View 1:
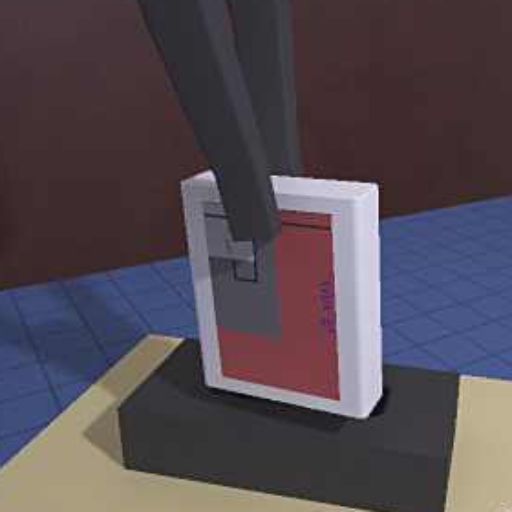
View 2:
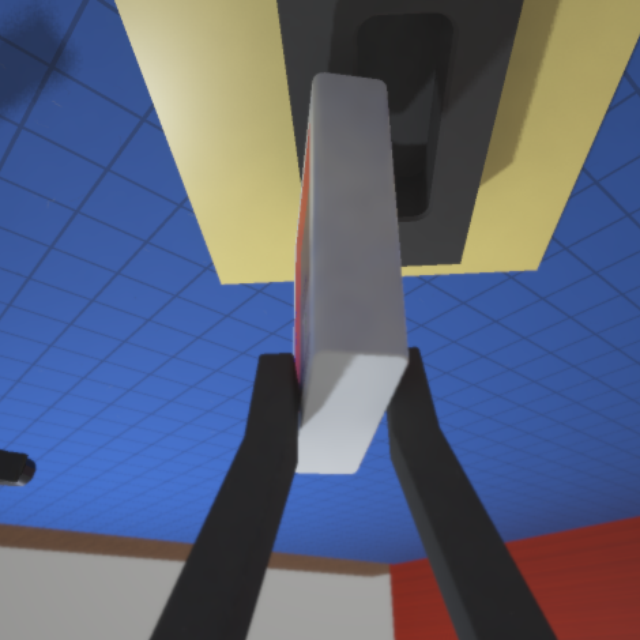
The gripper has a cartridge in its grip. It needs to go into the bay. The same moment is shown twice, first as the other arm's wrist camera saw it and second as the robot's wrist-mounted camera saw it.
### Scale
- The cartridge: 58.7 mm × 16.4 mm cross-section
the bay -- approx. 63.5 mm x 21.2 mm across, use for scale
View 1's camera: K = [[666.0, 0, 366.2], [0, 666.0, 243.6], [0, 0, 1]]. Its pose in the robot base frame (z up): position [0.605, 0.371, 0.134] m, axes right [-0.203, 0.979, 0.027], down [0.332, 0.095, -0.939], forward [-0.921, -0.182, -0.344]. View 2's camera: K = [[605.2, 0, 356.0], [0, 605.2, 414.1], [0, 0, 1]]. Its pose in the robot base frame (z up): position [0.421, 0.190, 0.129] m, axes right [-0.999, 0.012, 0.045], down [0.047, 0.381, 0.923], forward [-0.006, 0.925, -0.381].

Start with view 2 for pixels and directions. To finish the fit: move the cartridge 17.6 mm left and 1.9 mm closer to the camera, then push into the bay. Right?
No. That move goes the wrong way. Swing the cartridge's back end 3° farther from the camera, pivoting on its leading end. Twist it 10° counterclockwise, as seen from its back end. Move the cartridge 17.6 mm right and 1.9 mm closer to the camera. Then guide it straight in.
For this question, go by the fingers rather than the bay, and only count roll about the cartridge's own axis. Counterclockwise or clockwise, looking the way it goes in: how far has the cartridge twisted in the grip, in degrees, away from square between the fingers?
clockwise, 10 degrees
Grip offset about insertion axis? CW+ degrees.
+10°
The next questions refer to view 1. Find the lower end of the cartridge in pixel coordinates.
[292, 388]
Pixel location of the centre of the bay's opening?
[299, 387]
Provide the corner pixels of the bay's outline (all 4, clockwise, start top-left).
[228, 361], [391, 383], [381, 416], [204, 391]
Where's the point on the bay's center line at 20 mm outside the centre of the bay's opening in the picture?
[299, 337]
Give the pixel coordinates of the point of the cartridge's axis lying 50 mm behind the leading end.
[281, 246]
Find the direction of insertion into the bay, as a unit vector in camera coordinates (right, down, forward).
[-0.03, 0.94, 0.34]
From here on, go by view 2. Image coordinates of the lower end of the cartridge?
[334, 180]
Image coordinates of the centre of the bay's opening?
[399, 137]
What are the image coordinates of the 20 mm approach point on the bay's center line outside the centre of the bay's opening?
[404, 197]
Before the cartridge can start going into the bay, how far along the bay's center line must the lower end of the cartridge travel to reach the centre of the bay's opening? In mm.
10.6 mm
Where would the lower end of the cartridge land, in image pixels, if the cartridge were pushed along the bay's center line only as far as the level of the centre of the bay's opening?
[332, 149]
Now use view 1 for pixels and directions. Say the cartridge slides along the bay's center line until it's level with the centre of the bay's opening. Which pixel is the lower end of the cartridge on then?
[292, 416]
